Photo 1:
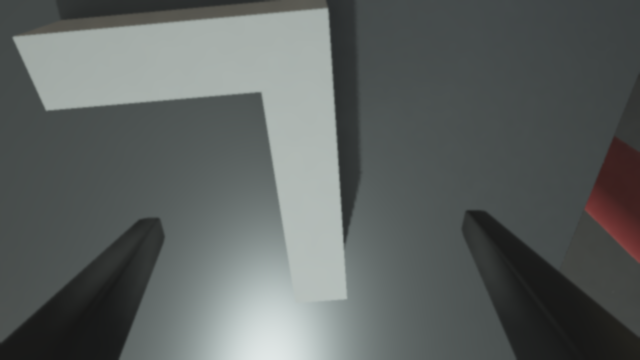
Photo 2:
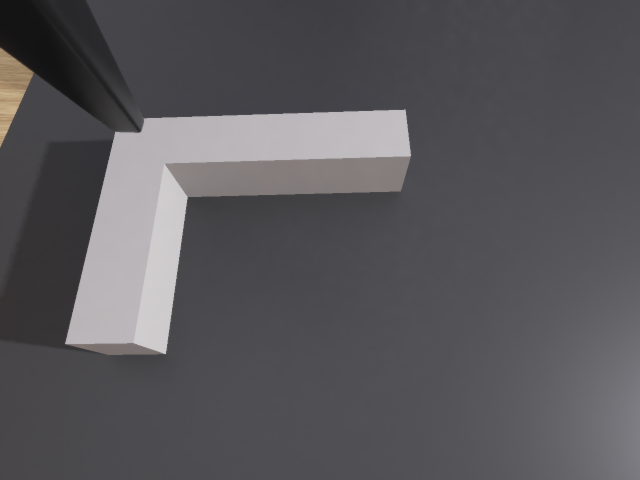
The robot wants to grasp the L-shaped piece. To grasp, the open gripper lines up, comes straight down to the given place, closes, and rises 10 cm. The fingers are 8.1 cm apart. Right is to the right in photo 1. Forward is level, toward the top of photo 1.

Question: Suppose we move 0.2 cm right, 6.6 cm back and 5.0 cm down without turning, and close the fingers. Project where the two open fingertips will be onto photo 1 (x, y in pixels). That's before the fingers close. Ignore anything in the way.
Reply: (230, 273) and (405, 268)

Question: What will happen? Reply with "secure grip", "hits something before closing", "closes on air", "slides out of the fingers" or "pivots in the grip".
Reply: closes on air

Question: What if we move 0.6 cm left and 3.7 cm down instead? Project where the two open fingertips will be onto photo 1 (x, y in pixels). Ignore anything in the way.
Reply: (178, 162) and (412, 157)

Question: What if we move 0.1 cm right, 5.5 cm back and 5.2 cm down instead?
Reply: (224, 253) and (404, 249)

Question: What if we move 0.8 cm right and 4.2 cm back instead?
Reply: (214, 331) and (463, 324)

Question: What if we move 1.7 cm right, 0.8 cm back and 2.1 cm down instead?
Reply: (241, 206) and (489, 200)

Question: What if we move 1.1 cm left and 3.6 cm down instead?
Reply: (161, 163) and (396, 158)

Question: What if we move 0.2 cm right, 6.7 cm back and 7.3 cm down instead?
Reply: (236, 243) and (395, 239)
